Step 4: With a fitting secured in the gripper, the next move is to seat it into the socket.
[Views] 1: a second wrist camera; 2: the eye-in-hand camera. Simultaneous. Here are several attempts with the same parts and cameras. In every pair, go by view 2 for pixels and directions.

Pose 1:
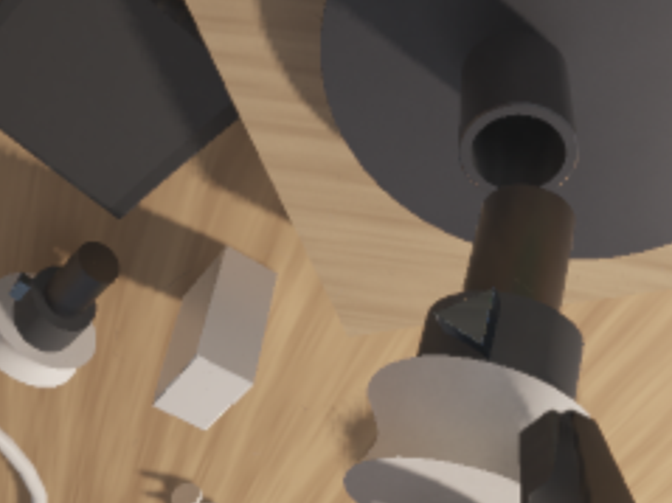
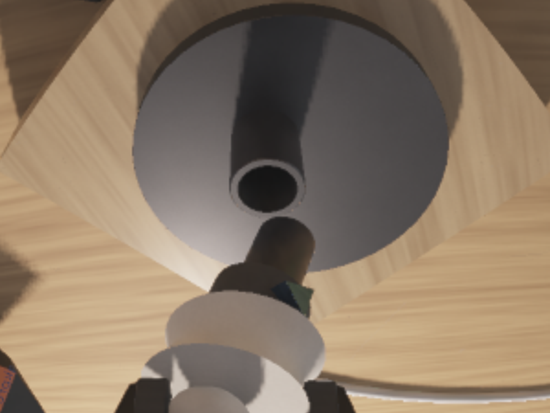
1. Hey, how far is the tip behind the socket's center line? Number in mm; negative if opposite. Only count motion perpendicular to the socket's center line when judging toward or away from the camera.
-1.4
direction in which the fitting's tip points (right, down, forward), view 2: [0.34, -0.75, 0.57]

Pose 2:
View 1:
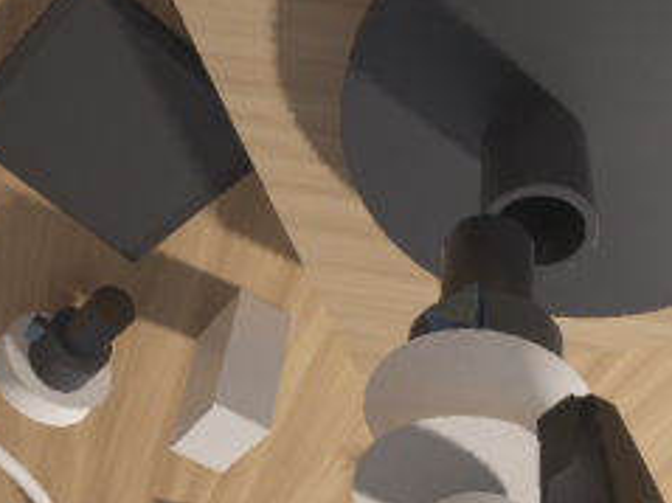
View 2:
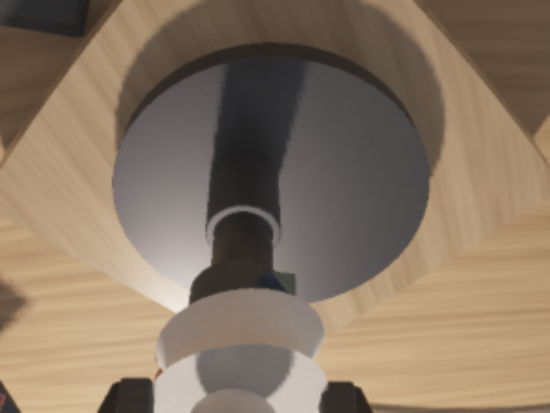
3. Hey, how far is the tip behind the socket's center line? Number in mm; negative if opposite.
-11.1
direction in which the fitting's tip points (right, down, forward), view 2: [0.06, -0.79, 0.61]

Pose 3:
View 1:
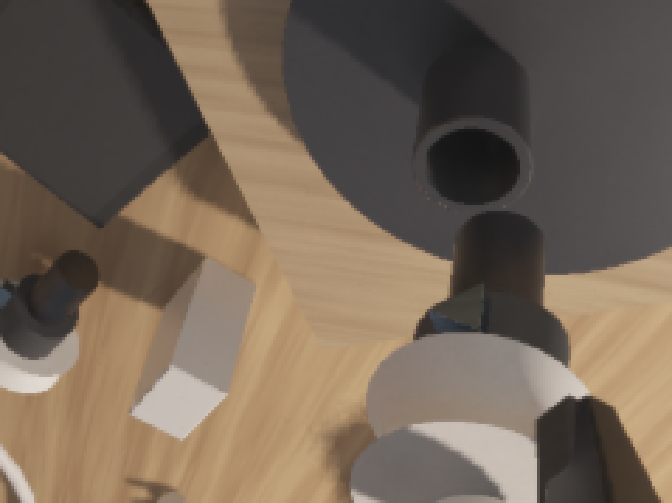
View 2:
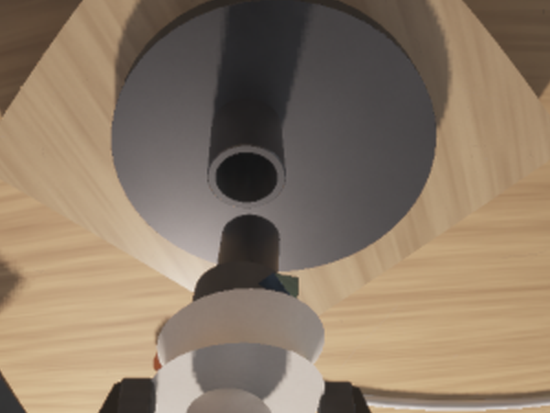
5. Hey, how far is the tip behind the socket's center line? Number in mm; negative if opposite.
5.7
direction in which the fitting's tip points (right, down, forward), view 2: [0.11, -0.77, 0.62]

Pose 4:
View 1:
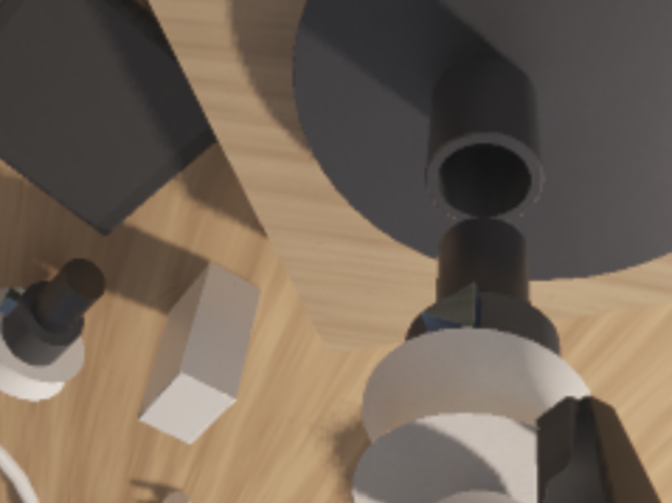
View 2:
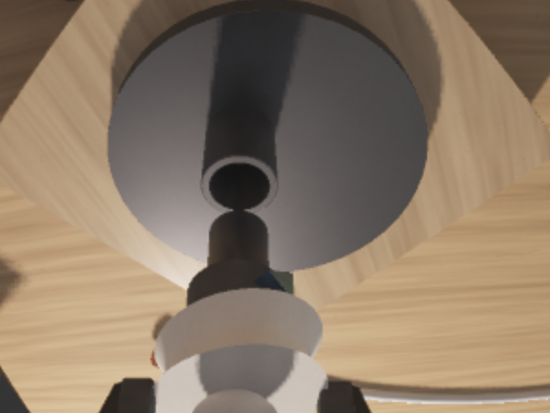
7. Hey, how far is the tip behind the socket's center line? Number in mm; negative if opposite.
0.0
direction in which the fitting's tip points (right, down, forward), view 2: [0.03, -0.79, 0.61]

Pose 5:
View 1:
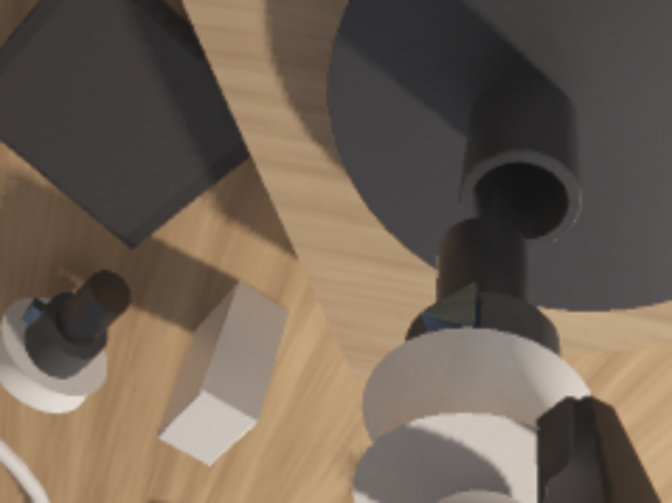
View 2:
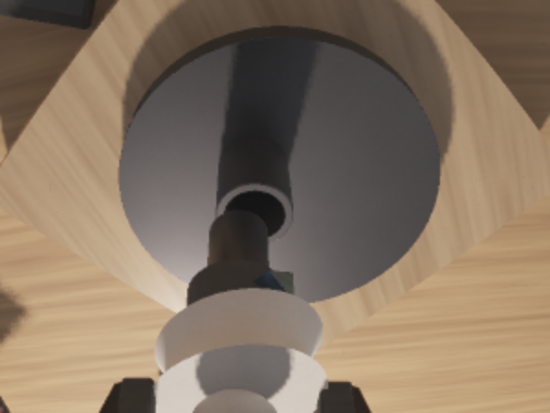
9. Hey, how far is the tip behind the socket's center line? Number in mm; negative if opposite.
-4.0
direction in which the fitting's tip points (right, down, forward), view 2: [0.03, -0.79, 0.61]

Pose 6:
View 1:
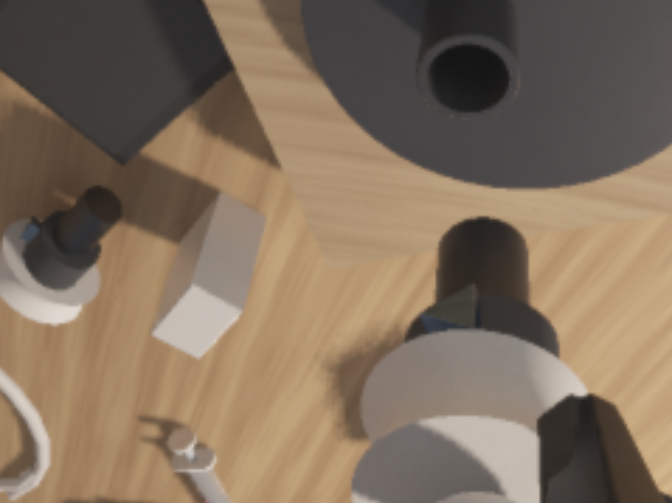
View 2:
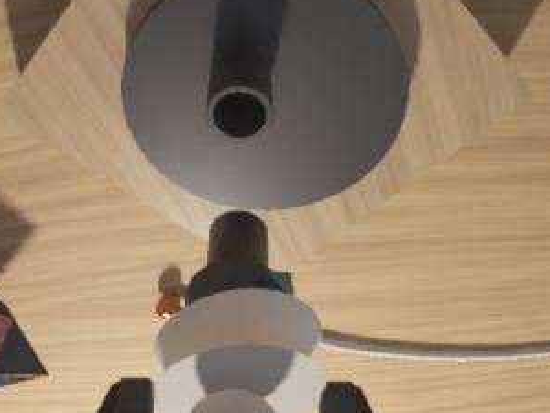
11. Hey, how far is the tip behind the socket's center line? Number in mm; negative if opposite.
4.0
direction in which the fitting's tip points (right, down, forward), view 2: [0.04, -0.80, 0.61]
